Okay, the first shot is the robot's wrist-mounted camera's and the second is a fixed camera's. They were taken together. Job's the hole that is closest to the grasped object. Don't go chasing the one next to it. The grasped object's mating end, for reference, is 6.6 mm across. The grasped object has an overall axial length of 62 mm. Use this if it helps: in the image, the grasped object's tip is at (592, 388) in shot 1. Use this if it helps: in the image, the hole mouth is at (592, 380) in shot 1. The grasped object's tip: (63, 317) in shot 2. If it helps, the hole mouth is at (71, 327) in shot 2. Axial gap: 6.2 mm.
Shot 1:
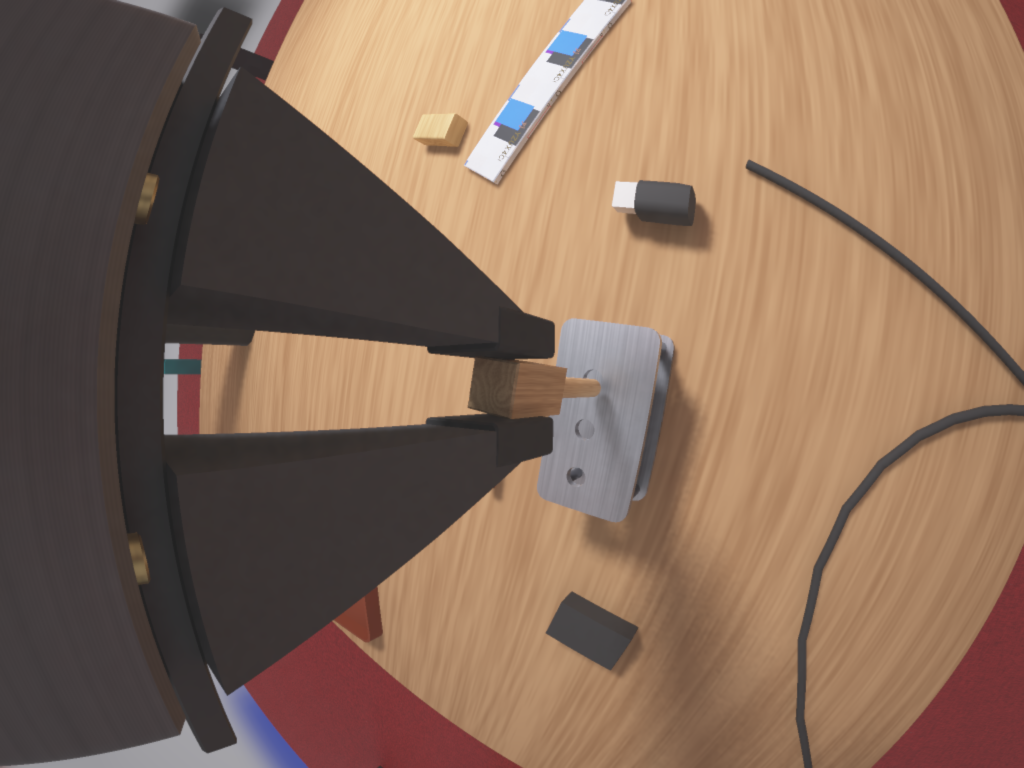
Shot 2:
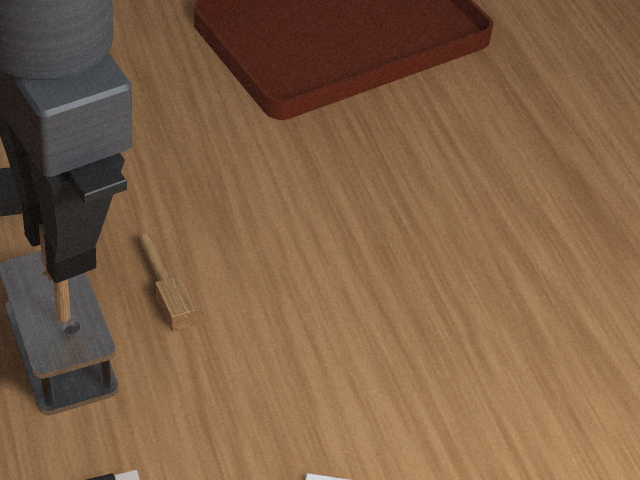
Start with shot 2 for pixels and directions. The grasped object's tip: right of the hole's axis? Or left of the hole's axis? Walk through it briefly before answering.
Tip at (63, 317), hole at (71, 327)
Gap along the axis ≈ 6.2 mm
Pushed straight in, it lands at (64, 325)
Its miss has a component of 6.7 px left
Scale that way ≈ 2.11 px/mm
Offset = 6.7 / 2.11 = 3.2 mm
=> Left
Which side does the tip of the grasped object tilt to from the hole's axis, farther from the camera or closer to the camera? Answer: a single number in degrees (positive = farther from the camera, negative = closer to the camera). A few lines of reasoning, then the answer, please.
Tip at (63, 317)
20 mm back along its center line: (61, 290)
If it were straight, that would be at (60, 290)
The difference has a component of 0.8 px closer to the camera
At about 1.63 px/mm, that's 0.8 / 1.63 = 0.5 mm
Its rear end leans asin(0.5 / 20) = 1° that way, so its tip points farther from the camera
=> 1
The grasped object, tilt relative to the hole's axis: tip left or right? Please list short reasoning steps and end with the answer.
Tip at (63, 317)
20 mm back along its center line: (61, 290)
If it were straight, that would be at (60, 290)
The difference has a component of 1.3 px right
At about 2.18 px/mm, that's 1.3 / 2.18 = 0.6 mm
Its rear end leans asin(0.6 / 20) = 2° that way, so its tip points left
=> Left
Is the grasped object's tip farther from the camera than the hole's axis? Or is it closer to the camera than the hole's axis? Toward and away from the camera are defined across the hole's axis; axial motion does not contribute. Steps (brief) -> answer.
Shot 2: tip at (63, 317), hole at (71, 327)
Shot 1: tip at (592, 388), hole at (592, 380)
Let g be the gap along the axis, d the offset away from shot 2's camera, and s the offset to the right in shot 2
s ≈ -3.2 mm
In shot 2 it looks 5.3 mm out along the axis: 0.63 g + 0.78 d = 5.3
In shot 1 it looks 2.9 mm across the axis (down is positive): 0.93 d - 0.37 s = 2.9
Solving: g = 6.1 mm, d = 1.8 mm
=> Farther
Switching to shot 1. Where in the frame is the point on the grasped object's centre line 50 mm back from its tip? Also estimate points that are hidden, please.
(519, 386)
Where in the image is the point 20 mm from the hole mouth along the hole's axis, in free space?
(571, 380)
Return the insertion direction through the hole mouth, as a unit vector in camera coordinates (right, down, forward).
[0.55, -0.01, 0.83]
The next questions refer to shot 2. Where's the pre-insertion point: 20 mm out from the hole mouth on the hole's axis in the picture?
(68, 300)
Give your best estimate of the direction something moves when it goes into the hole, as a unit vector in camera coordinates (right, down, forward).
[-0.07, 0.67, 0.74]
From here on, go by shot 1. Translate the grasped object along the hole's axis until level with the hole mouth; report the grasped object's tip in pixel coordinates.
(598, 387)
